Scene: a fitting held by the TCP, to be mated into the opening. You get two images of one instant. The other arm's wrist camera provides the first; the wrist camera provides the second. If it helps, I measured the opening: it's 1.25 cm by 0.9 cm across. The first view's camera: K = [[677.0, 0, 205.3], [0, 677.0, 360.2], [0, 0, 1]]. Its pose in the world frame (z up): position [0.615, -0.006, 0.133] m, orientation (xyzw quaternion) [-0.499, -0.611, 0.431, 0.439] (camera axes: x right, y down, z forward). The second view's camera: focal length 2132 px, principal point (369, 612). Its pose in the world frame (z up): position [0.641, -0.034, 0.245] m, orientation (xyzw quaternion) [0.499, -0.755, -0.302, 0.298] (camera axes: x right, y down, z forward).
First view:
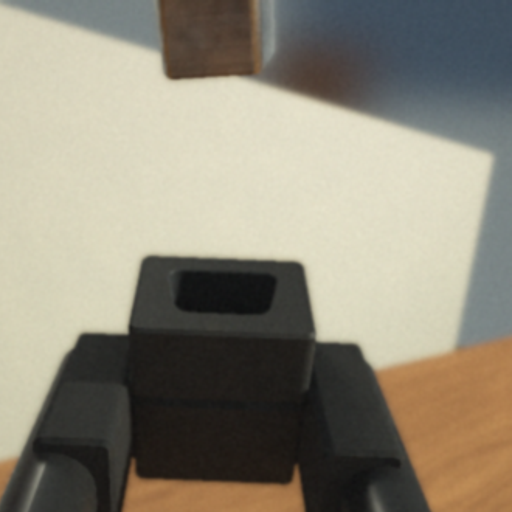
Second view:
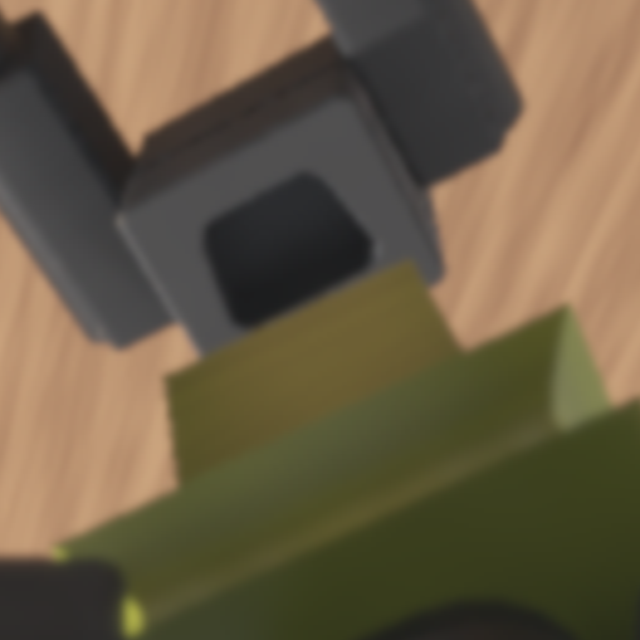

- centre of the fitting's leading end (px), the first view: (215, 67)
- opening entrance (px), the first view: (222, 291)
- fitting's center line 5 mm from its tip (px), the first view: (211, 8)
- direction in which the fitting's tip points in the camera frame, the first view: [0.09, 0.79, 0.60]
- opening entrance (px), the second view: (283, 248)
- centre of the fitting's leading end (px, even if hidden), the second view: (313, 362)
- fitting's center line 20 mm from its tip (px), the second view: (349, 467)
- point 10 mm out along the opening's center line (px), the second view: (281, 291)
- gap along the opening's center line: 23 mm
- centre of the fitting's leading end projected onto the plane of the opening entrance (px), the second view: (313, 253)
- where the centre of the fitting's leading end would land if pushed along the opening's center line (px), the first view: (207, 284)
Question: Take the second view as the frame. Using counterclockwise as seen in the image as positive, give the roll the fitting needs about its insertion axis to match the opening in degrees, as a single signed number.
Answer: 4
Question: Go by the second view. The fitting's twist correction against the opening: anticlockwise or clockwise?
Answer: The twist correction is anticlockwise.
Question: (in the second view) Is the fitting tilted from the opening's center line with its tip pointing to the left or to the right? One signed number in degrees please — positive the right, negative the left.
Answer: -6
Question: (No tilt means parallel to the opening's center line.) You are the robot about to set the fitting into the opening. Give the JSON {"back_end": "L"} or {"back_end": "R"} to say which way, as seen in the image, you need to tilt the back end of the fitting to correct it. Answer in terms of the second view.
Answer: {"back_end": "L"}
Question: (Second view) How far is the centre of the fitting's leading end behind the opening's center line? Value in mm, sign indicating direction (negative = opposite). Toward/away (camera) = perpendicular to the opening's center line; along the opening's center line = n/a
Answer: 0
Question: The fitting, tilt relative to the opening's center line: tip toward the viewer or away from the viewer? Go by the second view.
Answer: away
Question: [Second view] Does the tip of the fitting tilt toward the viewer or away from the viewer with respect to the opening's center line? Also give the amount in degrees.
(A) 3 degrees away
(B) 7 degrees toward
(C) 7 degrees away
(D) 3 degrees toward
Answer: A
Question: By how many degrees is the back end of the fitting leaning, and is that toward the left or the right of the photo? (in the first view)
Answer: 7°, toward the left.
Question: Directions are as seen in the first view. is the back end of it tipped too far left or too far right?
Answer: left
